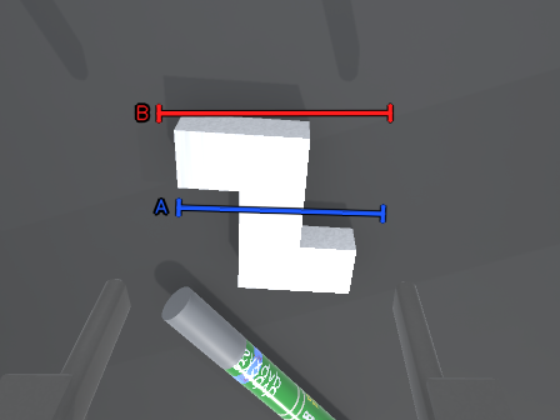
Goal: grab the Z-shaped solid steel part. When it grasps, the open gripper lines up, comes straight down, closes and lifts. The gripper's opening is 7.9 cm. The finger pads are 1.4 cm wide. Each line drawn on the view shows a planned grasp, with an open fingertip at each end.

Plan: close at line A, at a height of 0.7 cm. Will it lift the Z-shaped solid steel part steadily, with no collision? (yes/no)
yes
